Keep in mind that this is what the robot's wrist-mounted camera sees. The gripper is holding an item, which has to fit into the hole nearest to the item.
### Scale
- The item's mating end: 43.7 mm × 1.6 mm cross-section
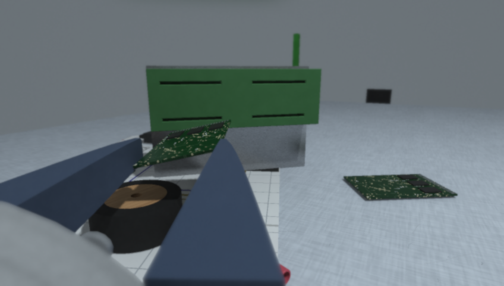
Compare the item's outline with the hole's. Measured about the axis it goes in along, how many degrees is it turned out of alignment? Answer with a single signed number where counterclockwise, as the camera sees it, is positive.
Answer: +13 degrees
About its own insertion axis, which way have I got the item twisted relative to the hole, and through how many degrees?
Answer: Counterclockwise, through 13 degrees.
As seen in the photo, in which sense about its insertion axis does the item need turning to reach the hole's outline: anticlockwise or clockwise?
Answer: clockwise
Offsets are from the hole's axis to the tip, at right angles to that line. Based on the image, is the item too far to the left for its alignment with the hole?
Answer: No
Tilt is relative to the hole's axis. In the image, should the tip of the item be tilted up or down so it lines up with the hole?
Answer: down
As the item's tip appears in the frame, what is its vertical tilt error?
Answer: Tip tilted up
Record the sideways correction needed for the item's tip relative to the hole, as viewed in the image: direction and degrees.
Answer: Left, 15°
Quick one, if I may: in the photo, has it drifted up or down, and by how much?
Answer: Down, 3.1 mm
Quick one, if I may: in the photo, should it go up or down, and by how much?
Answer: Up, 3.1 mm
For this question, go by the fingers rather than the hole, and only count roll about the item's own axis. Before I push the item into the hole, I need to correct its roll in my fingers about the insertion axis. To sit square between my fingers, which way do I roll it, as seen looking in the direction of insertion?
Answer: Clockwise
